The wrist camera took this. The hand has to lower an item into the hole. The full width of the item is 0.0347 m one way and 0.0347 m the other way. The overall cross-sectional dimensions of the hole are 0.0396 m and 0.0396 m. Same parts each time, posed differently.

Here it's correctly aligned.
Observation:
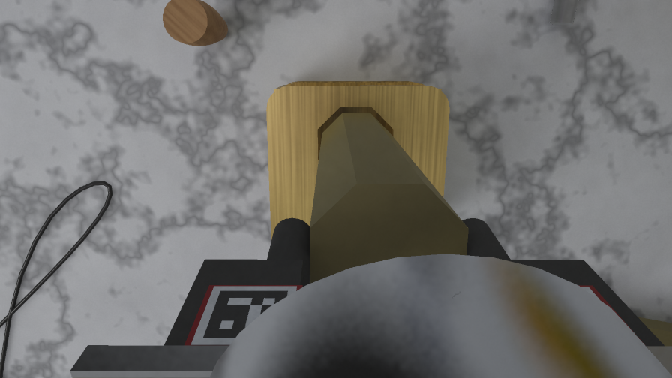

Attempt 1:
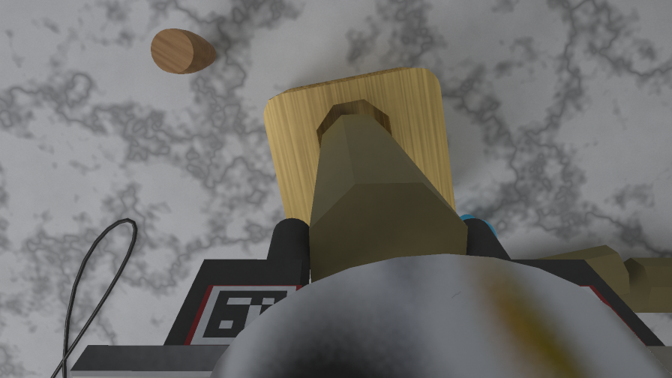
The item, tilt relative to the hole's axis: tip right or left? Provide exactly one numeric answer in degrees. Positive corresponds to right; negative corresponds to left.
0
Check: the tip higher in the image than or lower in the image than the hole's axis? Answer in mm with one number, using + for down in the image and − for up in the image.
+3
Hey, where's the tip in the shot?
[356, 148]
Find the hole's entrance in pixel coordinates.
[355, 138]
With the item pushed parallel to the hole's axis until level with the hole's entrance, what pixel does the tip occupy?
[355, 144]
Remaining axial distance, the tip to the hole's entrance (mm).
Unclear when looking along the axis: roughly 4 to 30 mm. A look from the side would help.

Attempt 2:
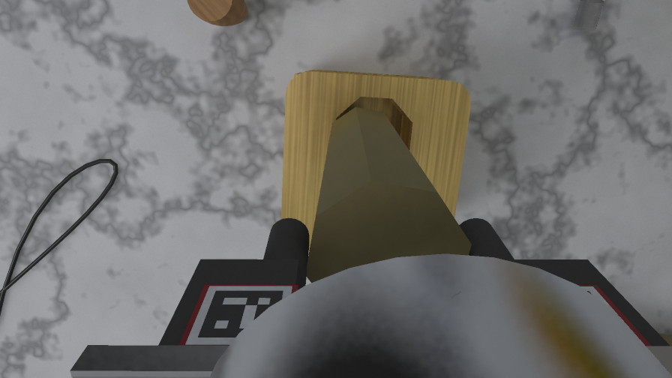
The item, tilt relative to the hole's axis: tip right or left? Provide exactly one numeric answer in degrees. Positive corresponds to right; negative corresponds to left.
+1
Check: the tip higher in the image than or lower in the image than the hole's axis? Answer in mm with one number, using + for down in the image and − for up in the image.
+3
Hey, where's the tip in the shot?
[362, 143]
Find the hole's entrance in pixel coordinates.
[373, 136]
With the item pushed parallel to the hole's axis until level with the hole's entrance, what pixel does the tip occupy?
[362, 141]
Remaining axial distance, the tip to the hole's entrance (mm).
Unclear when looking along the axis: roughly 0 to 21 mm. A look from the side would help.

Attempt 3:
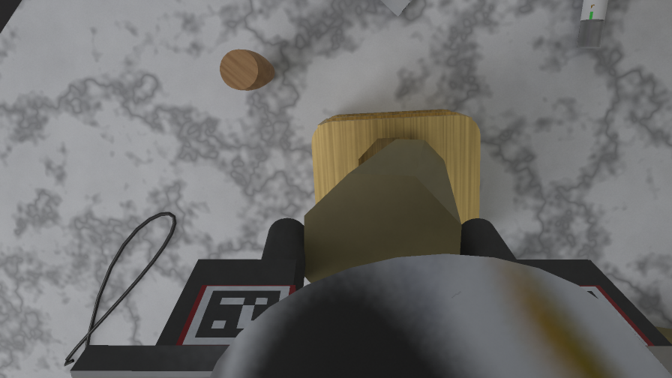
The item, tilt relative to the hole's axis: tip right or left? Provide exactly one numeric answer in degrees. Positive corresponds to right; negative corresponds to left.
+7
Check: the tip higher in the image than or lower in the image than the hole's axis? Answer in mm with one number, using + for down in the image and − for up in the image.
-5
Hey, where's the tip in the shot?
[408, 173]
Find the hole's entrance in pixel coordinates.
[393, 172]
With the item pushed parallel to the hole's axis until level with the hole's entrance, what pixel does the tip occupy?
[405, 164]
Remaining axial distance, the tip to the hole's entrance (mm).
Unclear when looking along the axis: roughly 17 to 45 mm. A look from the side would help.

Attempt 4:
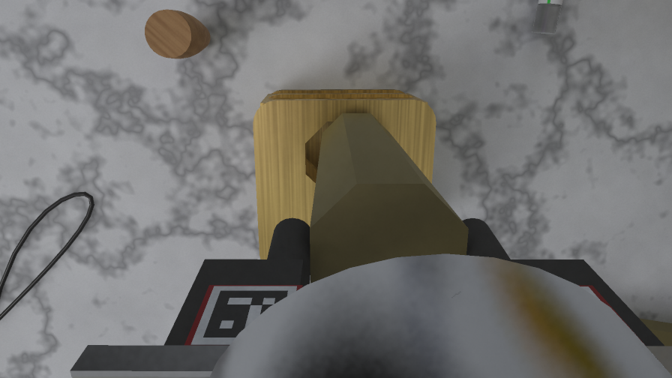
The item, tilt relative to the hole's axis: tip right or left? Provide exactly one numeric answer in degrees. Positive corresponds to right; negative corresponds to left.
+3
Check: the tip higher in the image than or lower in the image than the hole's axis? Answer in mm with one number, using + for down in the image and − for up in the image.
-7
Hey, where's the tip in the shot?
[355, 147]
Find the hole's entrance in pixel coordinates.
[342, 158]
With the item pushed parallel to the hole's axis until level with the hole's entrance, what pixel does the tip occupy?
[355, 145]
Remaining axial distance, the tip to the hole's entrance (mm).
Unclear when looking along the axis: roughly 0 to 21 mm. A look from the side would help.
